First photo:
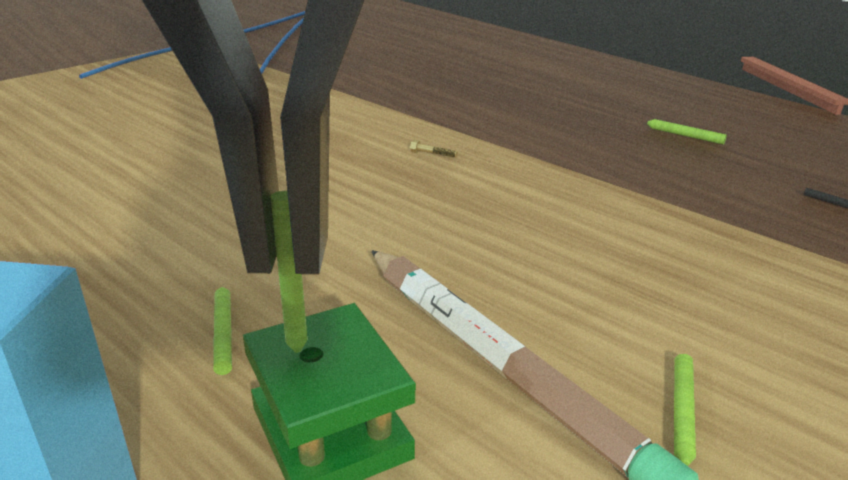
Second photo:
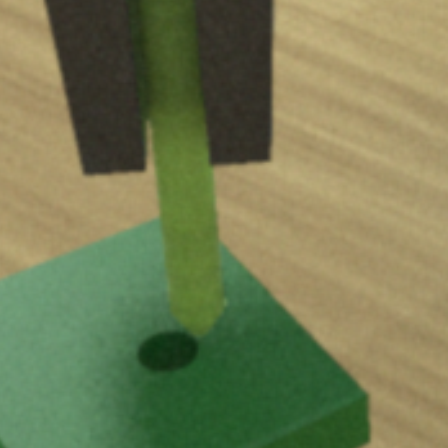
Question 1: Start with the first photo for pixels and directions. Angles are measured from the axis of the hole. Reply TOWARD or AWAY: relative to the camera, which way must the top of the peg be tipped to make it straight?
TOWARD
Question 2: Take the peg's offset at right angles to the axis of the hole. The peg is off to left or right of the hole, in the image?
Left
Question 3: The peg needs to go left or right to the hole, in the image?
Right
